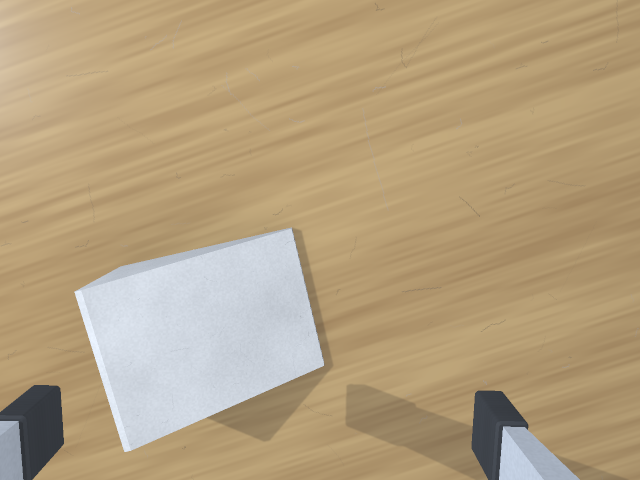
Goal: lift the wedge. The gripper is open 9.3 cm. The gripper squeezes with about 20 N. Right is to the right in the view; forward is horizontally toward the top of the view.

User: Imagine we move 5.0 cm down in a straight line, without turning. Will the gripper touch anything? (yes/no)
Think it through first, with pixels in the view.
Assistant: Path of the gripper's tip: (268, 417) to (282, 340)
Height above the table: 6.5 cm to 1.5 cm
After 3.2 cm, a finger hits the wedge at (94, 338).
Answer: yes
